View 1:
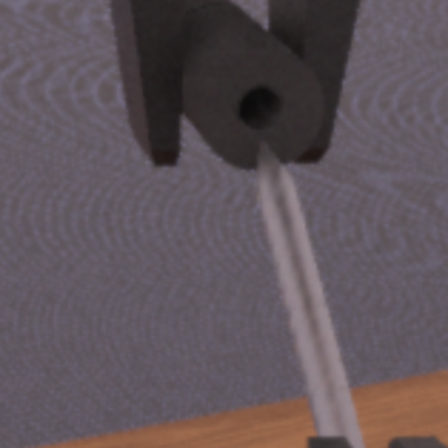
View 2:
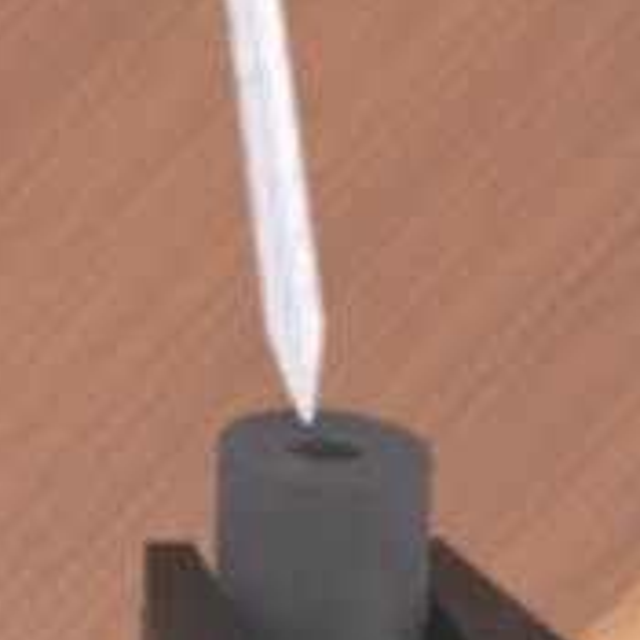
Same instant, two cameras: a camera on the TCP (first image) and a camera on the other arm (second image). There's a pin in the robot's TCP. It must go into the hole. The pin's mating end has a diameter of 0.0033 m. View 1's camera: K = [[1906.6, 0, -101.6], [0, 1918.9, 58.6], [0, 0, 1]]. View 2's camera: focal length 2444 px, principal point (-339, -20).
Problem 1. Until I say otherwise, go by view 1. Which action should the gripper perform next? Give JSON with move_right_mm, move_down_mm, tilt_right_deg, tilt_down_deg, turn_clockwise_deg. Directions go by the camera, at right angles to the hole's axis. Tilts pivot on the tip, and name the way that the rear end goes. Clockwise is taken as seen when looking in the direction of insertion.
{"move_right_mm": -0.2, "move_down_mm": -2.9, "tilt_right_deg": -1, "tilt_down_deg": -33, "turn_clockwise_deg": 0}
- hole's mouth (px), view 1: (261, 109)
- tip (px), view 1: (263, 142)
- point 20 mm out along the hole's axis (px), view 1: (318, 170)
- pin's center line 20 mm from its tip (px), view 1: (310, 324)
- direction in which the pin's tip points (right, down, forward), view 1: [-0.06, -0.70, 0.71]
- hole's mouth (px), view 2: (324, 446)
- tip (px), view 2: (306, 421)
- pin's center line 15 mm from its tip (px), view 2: (273, 159)
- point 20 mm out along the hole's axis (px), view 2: (339, 82)
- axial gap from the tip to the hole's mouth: 0 mm
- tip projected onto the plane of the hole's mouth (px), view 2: (306, 425)
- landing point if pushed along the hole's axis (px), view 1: (262, 141)

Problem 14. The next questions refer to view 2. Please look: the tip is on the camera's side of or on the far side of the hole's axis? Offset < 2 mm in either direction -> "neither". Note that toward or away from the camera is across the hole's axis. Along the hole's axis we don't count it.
far side

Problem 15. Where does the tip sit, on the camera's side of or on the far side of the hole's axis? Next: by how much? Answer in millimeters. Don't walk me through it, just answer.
3 mm to the far side
